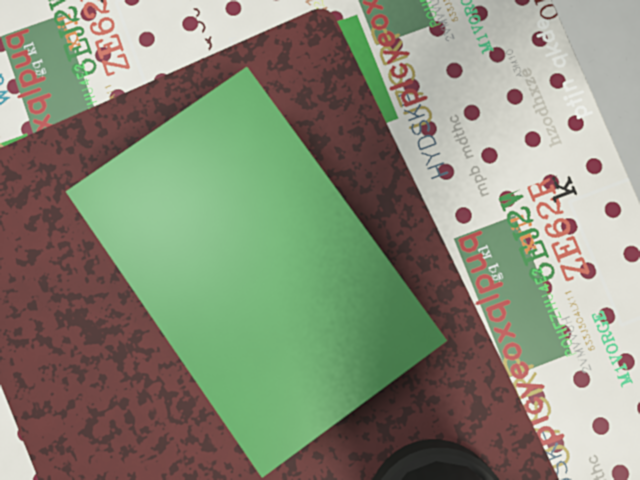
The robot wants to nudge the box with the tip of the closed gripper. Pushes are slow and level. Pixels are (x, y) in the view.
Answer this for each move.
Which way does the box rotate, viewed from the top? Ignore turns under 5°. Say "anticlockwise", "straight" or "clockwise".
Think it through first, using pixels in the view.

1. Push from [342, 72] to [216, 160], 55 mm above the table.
Center of mass: [262, 267]
Looking along the push, its line passes 64 mm right of the center of mass.
Pushing on the right turns it counterclockwise.
Answer: anticlockwise
